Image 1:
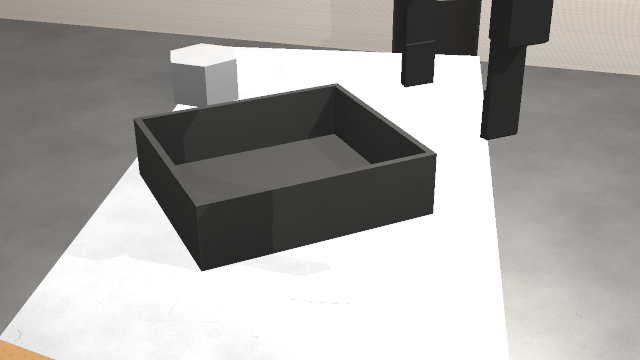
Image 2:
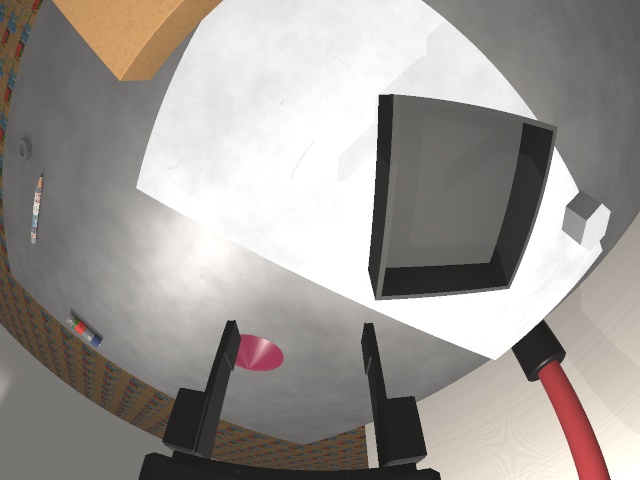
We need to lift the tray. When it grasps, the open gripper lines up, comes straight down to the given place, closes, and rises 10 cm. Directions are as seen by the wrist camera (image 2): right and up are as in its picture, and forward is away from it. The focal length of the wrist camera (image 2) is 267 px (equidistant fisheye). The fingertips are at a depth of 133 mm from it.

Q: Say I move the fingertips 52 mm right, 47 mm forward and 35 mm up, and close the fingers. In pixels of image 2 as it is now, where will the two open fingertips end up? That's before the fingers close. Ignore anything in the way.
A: (331, 258) and (423, 258)

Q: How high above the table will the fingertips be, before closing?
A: 30 mm

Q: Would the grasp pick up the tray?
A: Yes.
